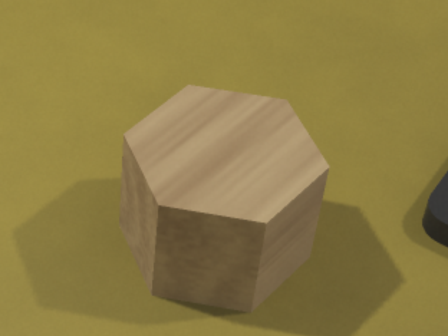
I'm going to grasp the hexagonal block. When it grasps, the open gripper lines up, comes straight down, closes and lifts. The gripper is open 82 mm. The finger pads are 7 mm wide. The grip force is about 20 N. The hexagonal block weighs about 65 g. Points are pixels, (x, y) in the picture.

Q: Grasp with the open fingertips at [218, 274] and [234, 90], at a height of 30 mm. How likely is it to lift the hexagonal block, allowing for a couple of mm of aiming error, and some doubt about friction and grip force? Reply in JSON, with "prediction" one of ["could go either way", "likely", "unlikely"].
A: {"prediction": "likely"}
